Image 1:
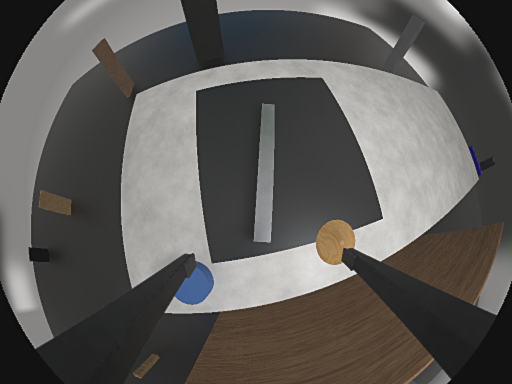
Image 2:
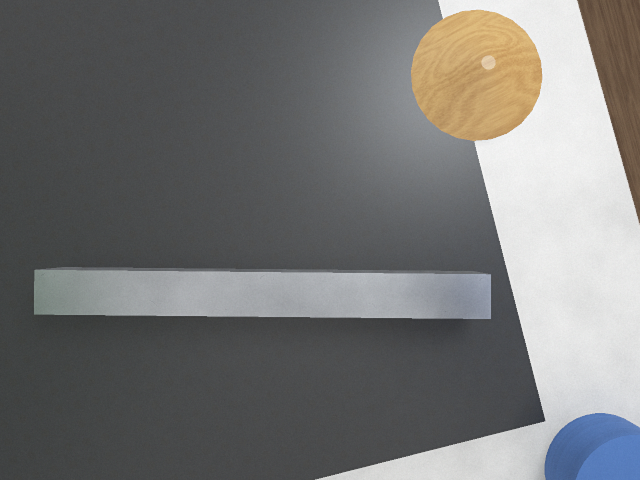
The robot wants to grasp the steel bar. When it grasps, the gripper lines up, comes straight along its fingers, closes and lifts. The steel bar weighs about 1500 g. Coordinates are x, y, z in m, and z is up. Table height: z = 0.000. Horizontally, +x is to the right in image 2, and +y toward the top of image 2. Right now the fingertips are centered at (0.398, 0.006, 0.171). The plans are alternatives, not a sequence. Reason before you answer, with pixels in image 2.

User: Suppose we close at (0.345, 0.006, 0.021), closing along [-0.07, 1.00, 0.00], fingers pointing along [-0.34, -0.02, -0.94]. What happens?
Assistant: Open fingertips: (397, 207) and (409, 378)
Their height above the table: 0.021 m
Way in: clear.
The fingers overlap it by 0.011 m from their tips.
Width at the pads: 0.025 m
Once gripped, the pads press on it about 5° from head-on.
Weight: about 1500 g
Center of mass: (265, 291)
That's more twist than the pads can resist.
Answer: It swings in the fingers, since they grip too far from its center of mass.

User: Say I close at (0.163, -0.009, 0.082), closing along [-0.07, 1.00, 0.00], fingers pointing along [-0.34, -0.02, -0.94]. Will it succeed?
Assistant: Open fingertips: (14, 232) and (28, 453)
Their height above the table: 0.082 m
Way in: clear.
Between the pads: nothing. They close 0.053 m short of it.
Answer: No.

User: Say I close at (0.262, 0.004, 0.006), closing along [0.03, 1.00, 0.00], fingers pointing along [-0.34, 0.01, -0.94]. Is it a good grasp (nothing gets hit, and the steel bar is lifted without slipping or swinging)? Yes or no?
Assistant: Open fingertips: (261, 375) and (265, 212)
Their height above the table: 0.006 m
Way in: clear.
The fingers overlap it by 0.028 m from their tips.
Width at the pads: 0.024 m
Once gripped, the pads press on it head-on.
Weight: about 1500 g
Center of mass: (265, 291)
The pads can hold that.
Answer: Yes
